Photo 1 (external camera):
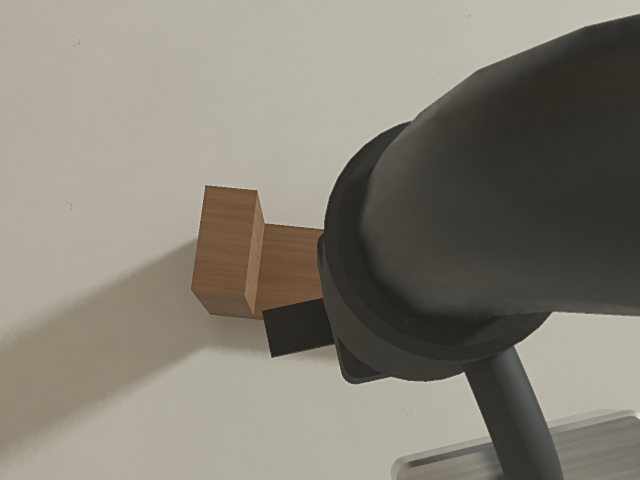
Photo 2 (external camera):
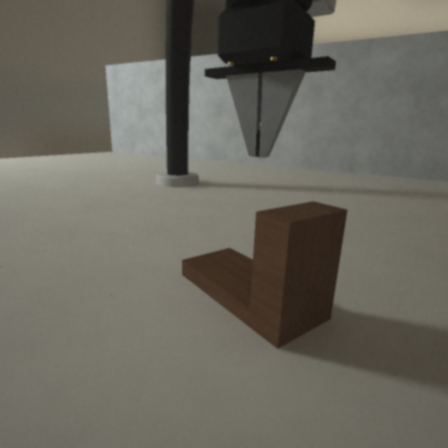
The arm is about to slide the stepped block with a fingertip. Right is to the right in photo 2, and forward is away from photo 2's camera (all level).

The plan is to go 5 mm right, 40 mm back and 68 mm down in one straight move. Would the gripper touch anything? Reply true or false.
false
